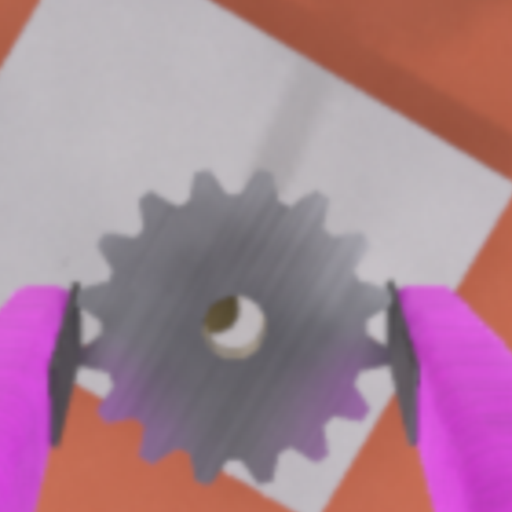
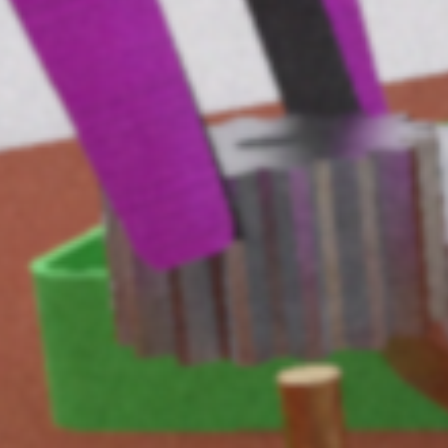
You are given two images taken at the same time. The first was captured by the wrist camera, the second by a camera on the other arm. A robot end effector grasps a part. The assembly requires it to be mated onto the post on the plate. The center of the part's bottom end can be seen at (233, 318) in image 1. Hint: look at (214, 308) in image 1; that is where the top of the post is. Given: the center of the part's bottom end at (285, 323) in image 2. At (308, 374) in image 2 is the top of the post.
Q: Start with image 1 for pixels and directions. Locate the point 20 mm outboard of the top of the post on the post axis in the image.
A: (212, 319)
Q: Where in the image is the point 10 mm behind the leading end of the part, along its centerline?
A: (233, 323)
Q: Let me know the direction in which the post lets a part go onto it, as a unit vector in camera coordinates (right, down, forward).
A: [-0.01, -0.05, 1.00]
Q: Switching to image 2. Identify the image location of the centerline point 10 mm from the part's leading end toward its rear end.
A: (274, 215)
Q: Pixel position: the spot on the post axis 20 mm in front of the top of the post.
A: (285, 160)
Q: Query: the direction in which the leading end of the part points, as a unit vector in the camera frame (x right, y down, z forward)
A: [0.08, 0.94, 0.32]
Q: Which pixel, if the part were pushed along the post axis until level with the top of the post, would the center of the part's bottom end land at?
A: (291, 380)
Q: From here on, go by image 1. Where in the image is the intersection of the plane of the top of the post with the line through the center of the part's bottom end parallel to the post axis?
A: (233, 315)
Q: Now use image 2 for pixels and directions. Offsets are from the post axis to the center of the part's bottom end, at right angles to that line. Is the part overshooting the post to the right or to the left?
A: left
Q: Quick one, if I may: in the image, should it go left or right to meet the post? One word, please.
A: right
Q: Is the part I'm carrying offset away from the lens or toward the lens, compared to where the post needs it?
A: It's offset toward the lens.
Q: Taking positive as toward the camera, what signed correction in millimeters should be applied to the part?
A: -1.6 mm
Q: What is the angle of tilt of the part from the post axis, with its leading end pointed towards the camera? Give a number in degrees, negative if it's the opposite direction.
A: 0
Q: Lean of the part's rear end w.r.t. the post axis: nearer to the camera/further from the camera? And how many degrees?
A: 0°
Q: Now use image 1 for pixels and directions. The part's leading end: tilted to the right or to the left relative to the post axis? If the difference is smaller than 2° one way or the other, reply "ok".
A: ok
